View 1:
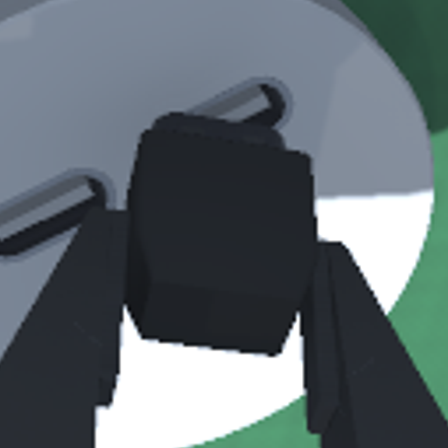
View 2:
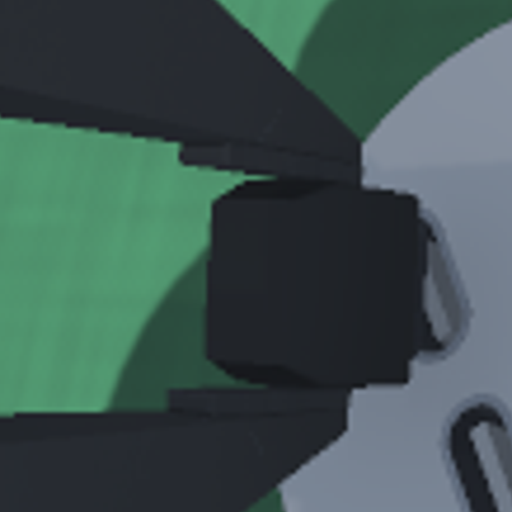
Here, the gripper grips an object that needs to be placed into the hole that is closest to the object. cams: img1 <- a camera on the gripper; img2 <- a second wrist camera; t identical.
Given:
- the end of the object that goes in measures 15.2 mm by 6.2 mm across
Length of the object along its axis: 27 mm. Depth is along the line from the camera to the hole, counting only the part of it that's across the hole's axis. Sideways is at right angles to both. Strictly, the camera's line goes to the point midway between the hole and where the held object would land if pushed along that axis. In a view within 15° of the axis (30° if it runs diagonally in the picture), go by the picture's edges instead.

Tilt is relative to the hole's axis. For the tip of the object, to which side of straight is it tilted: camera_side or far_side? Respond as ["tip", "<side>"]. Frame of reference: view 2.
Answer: ["tip", "far_side"]

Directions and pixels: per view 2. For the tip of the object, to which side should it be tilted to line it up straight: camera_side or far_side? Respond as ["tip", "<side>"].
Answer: ["tip", "camera_side"]

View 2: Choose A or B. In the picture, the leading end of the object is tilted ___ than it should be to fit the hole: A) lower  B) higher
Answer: B

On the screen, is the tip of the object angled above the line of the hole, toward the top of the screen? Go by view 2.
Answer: Yes

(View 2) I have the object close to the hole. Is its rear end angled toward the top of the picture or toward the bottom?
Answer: Bottom

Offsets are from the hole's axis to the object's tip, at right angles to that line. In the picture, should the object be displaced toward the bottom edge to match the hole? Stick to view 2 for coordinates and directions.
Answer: No

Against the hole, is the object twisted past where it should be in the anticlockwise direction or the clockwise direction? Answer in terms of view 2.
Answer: clockwise
